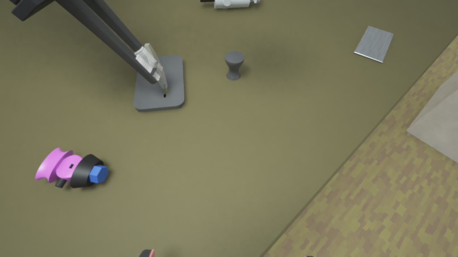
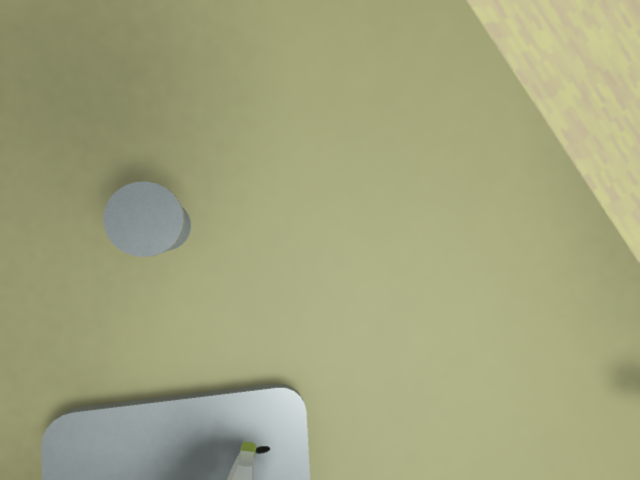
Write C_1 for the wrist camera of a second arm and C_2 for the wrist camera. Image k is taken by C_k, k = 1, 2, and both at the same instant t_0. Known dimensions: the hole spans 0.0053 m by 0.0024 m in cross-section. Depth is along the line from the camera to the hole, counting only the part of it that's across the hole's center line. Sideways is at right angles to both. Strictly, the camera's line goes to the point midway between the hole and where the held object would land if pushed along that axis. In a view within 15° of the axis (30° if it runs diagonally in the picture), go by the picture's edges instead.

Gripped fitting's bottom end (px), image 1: (167, 92)
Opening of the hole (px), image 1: (164, 95)
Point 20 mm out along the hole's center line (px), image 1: (160, 80)
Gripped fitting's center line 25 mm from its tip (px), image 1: (158, 70)
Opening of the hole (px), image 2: (262, 449)
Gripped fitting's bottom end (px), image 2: (249, 444)
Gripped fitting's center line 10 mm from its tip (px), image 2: (244, 466)
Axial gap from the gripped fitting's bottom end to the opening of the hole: 0 mm
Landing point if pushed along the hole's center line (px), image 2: (249, 443)
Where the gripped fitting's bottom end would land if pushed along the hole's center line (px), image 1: (167, 92)
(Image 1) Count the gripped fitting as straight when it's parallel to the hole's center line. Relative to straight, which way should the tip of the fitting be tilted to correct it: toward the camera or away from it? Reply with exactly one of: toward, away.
away
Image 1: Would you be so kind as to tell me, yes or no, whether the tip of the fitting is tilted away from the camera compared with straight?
No
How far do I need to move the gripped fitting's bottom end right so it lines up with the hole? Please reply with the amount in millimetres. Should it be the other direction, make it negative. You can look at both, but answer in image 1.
-3
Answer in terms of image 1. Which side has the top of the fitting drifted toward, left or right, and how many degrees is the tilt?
Left, 6°
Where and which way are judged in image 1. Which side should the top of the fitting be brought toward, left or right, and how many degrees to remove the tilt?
Right, 6°
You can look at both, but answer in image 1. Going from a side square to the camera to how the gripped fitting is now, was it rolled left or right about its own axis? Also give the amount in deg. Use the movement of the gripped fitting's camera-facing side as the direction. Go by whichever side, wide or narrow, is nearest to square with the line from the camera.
Hard to tell from this view: probably between 57° left and 12° right. I'd look again from closer, or from another side.
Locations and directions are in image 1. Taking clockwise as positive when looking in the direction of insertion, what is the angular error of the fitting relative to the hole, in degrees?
11°
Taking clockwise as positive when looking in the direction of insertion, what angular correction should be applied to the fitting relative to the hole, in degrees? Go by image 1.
-11°
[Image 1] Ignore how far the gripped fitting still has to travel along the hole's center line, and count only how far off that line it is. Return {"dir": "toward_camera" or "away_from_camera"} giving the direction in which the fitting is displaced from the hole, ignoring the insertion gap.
{"dir": "away_from_camera"}
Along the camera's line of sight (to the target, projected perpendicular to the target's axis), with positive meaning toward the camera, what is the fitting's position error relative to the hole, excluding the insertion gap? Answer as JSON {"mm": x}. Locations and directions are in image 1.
{"mm": -3}
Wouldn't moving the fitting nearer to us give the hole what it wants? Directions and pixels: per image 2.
No
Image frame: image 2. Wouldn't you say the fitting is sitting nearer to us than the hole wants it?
Yes
